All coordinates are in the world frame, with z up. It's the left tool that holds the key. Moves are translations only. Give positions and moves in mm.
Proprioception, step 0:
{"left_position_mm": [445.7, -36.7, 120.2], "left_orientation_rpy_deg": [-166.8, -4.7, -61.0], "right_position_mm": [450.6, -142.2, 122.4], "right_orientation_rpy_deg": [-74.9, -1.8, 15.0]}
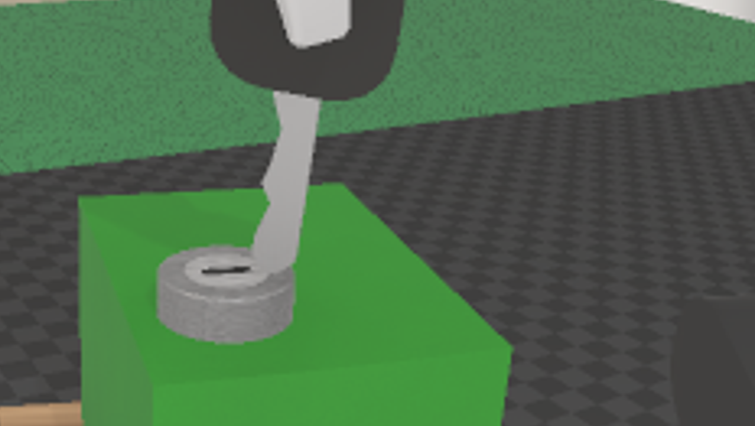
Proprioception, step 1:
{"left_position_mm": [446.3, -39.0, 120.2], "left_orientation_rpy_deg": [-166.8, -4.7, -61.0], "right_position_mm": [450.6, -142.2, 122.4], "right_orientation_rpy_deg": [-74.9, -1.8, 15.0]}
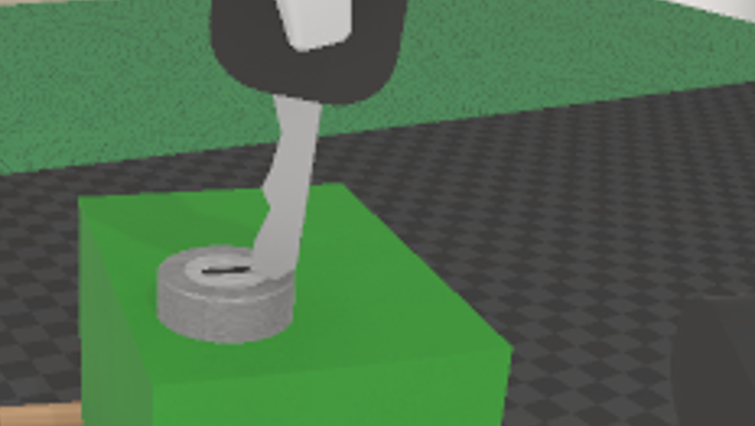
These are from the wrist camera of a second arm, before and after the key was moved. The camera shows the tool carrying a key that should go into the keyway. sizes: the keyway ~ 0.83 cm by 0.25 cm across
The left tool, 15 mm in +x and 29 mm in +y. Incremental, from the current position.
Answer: [15.0, 29.0, 0.0]
